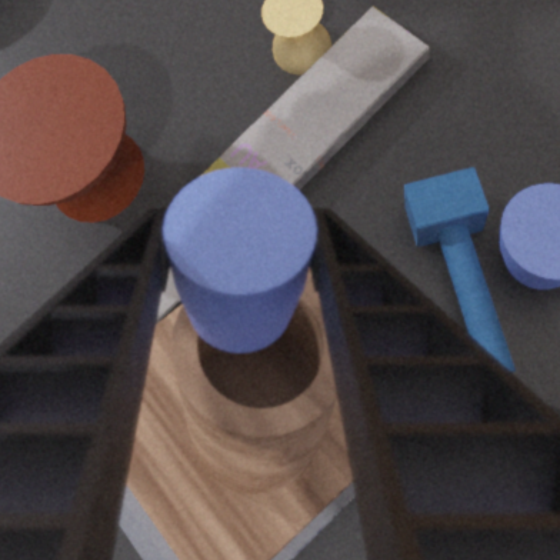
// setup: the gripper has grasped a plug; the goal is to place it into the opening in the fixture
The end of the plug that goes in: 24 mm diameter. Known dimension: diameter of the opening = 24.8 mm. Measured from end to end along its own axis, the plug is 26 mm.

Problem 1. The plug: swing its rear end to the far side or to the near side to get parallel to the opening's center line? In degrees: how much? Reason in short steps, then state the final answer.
If it were straight, the plug would be seen about 21° from end-on
It's seen about 29° from end-on
Its rear end leans 29 - 21 = 8° to the far side, so its leading end points to the near side
Final answer: near side, 8°
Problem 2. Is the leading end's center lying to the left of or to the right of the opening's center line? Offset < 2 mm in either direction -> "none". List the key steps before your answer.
Leading end at (239, 304), opening at (260, 343)
Gap along the axis ≈ 8.4 mm
Pushed straight in, it lands at (240, 320)
Its miss has a component of 21.0 px left
Scale that way ≈ 5.07 px/mm
Offset = 21.0 / 5.07 = 4.1 mm
Final answer: left
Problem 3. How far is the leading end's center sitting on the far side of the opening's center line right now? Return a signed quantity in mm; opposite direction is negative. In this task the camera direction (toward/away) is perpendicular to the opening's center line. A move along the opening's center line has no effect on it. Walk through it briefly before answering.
Leading end at (239, 304), opening at (260, 343)
Gap along the axis ≈ 8.4 mm
Pushed straight in, it lands at (240, 320)
Its miss has a component of 22.6 px to the far side
Scale that way ≈ 4.96 px/mm
Offset = 22.6 / 4.96 = 4.6 mm
Final answer: 4.6
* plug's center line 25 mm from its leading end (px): (239, 229)
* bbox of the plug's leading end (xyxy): [188, 260, 291, 352]
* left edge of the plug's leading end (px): (188, 303)
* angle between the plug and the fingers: 58°
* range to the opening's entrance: 16.5 cm
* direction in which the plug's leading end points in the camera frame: [0.00, 0.68, 0.74]
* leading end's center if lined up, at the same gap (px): (261, 328)
